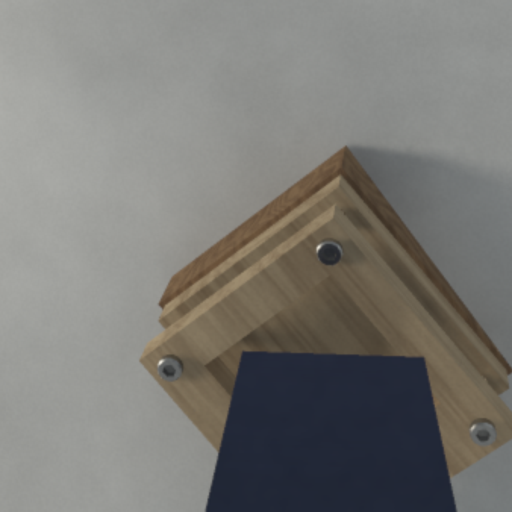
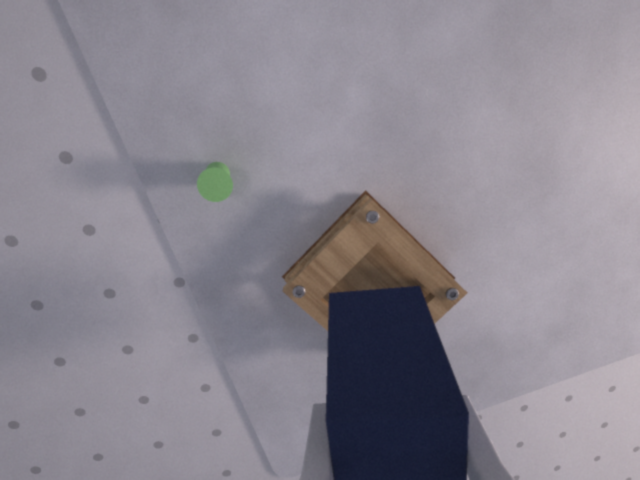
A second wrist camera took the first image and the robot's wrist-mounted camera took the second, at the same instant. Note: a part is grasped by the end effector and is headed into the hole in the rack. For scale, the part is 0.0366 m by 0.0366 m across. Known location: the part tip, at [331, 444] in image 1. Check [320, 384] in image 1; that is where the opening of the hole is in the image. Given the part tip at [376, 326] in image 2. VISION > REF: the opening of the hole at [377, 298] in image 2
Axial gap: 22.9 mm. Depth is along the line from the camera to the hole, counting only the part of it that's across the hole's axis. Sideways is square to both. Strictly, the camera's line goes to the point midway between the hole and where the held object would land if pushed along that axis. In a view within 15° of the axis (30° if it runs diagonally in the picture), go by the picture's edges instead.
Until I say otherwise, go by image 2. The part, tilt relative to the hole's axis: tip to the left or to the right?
Right

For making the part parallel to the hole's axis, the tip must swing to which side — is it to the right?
No

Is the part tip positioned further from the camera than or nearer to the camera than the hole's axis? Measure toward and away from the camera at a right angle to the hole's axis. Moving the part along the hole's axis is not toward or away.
Further

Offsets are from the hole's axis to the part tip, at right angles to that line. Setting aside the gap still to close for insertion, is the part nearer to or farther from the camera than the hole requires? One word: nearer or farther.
farther

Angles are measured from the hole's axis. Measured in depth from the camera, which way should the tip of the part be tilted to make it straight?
Away from the camera

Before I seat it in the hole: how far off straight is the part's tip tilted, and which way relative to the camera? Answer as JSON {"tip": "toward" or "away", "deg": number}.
{"tip": "toward", "deg": 8}
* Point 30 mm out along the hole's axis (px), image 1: [305, 485]
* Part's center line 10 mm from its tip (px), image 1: [331, 474]
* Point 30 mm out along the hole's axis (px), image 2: [389, 324]
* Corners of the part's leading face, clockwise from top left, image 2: [330, 293], [418, 286], [420, 358], [338, 363]
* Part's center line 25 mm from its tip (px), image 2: [382, 366]
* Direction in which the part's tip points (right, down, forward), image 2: [0.04, -0.39, 0.92]
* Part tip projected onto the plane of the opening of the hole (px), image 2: [368, 306]
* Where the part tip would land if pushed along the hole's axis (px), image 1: [340, 371]

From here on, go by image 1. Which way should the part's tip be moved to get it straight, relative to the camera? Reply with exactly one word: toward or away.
toward
